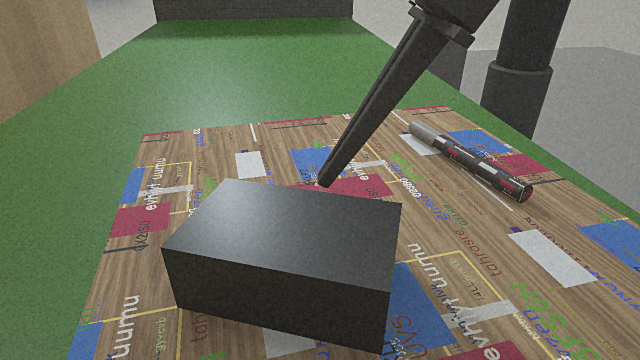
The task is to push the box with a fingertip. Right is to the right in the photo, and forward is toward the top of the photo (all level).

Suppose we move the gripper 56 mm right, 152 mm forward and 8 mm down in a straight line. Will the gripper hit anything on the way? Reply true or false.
false
